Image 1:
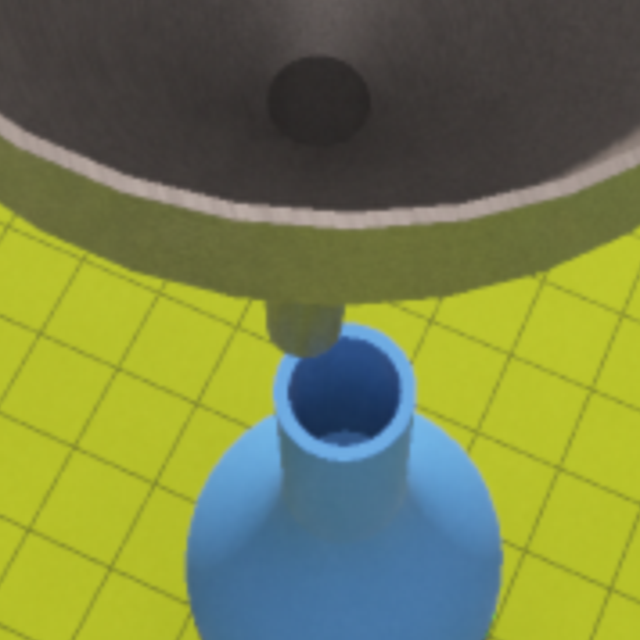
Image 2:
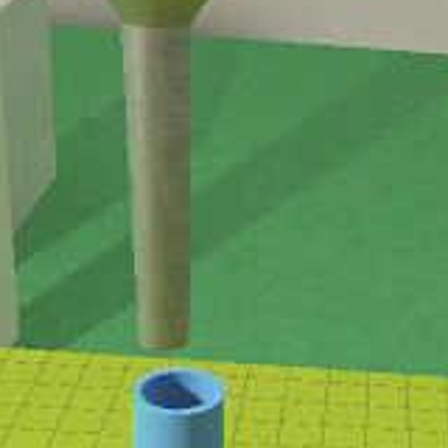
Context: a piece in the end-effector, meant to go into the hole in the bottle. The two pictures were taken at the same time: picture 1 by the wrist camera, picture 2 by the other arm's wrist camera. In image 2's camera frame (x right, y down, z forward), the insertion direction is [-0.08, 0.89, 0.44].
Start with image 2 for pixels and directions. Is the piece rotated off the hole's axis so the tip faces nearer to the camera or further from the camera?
Nearer
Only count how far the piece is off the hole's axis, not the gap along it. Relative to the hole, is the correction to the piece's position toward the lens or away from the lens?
Away from the lens
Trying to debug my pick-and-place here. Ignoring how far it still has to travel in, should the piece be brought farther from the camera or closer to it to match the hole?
Farther
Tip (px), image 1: (304, 321)
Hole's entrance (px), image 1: (344, 390)
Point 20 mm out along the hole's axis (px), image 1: (345, 324)
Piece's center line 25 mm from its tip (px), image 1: (310, 221)
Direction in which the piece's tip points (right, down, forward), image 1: [-0.09, 0.49, 0.87]
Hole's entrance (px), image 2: (178, 390)
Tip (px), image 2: (164, 340)
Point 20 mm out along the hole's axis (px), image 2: (177, 277)
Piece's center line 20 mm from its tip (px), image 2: (161, 216)
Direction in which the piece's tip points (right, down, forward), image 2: [-0.06, 0.91, 0.41]
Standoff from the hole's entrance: 11.7 mm
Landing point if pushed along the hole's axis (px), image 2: (164, 406)
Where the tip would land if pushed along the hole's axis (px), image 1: (306, 360)
